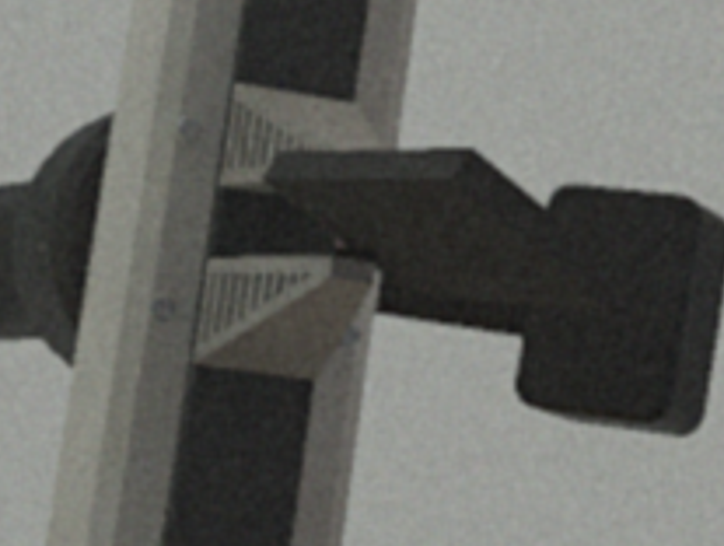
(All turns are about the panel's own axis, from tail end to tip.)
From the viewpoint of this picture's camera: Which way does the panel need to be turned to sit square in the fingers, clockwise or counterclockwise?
Counterclockwise
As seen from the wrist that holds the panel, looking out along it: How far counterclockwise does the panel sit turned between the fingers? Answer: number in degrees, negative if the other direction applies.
27
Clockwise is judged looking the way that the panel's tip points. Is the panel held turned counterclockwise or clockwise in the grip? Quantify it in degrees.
Counterclockwise, 27°
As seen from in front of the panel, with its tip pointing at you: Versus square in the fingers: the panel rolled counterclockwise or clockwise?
Clockwise
